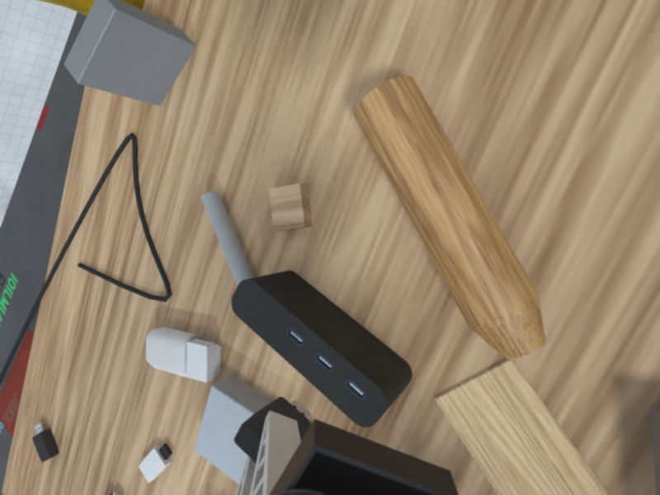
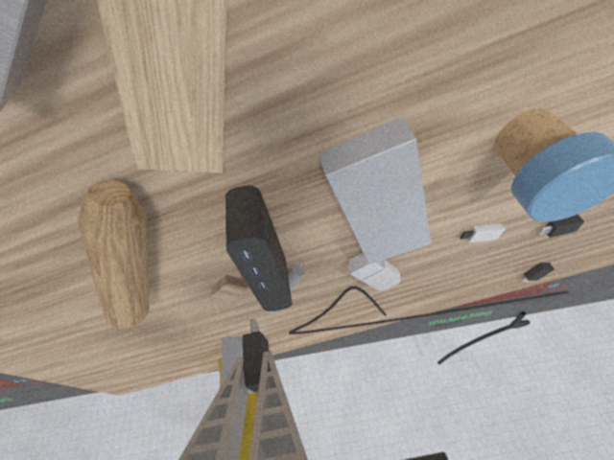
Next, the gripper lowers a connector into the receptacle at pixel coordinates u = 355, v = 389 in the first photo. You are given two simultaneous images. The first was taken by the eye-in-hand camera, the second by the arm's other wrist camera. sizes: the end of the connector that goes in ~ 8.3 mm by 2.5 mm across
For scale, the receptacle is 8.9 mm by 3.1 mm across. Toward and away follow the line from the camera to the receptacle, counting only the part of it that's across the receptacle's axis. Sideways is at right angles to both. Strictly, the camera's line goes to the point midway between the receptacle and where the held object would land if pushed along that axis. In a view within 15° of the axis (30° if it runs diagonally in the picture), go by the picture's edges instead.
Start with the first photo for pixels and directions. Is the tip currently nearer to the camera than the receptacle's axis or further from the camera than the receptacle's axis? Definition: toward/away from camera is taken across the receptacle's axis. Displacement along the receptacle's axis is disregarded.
further
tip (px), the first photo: (302, 409)
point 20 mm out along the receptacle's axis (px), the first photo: (333, 409)
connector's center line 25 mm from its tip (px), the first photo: (258, 442)
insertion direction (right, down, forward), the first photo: [0.46, -0.07, 0.89]
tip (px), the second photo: (254, 322)
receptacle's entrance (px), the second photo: (246, 256)
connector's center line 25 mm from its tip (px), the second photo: (258, 381)
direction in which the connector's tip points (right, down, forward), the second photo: [-0.15, -0.77, 0.62]
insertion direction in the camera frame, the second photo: [-0.15, -0.77, 0.62]
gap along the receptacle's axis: 32 mm
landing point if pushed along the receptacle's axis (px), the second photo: (250, 263)
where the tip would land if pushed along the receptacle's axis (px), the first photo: (342, 378)
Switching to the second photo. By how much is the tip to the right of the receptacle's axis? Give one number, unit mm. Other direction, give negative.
2
